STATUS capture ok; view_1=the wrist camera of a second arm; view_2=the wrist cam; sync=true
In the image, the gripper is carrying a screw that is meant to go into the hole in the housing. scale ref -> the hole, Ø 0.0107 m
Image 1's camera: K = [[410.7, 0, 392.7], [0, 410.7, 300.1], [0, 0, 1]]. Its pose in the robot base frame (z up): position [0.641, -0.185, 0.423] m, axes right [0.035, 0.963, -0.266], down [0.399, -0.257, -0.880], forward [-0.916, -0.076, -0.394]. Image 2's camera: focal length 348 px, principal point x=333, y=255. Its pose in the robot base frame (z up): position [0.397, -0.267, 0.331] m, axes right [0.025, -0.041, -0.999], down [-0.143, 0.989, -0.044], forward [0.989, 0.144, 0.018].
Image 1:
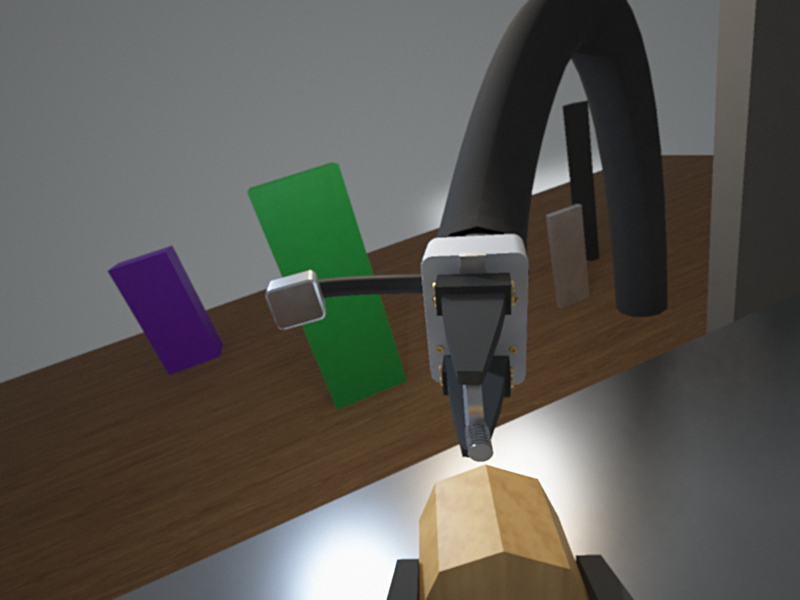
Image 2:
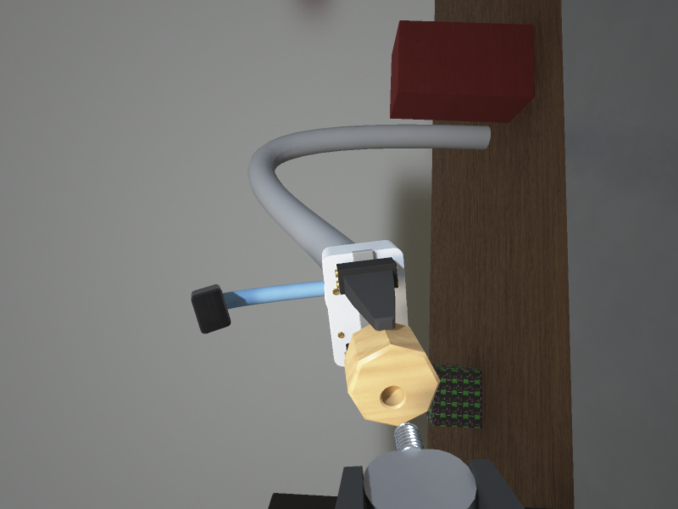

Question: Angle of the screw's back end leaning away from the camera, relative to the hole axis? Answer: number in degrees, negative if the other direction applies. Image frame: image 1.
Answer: -5
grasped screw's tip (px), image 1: x=481, y=453
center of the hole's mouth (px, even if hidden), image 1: x=501, y=510
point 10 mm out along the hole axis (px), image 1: x=495, y=486
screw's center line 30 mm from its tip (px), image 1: x=471, y=401
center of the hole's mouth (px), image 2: x=393, y=397
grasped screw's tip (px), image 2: x=406, y=432
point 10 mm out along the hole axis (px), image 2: x=397, y=411
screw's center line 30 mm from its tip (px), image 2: x=422, y=503
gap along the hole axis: 25.9 mm
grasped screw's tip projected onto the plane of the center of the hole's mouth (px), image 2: x=393, y=392
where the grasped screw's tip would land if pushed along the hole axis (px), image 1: x=492, y=511
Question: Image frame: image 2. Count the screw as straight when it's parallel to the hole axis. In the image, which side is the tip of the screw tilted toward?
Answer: Right
